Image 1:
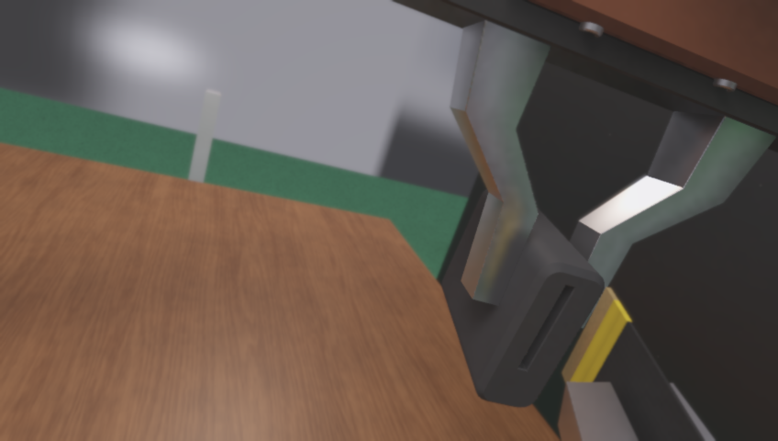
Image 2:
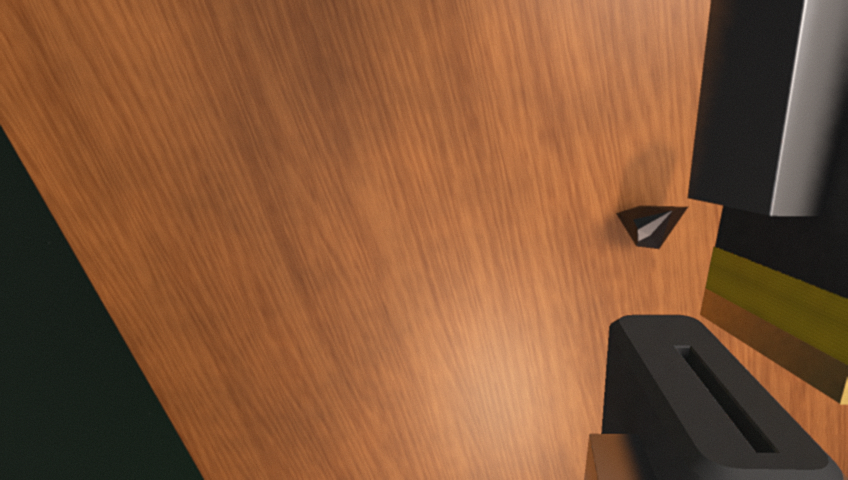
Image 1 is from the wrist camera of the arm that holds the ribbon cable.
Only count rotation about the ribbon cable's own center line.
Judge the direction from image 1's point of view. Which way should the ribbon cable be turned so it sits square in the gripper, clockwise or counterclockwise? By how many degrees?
Counterclockwise, 13.5 degrees

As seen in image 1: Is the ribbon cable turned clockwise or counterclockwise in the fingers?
Clockwise

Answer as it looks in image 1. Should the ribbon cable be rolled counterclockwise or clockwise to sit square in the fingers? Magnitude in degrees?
Counterclockwise, 13.5 degrees

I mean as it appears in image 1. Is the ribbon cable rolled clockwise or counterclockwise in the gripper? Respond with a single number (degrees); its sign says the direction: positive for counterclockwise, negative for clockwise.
-13.5
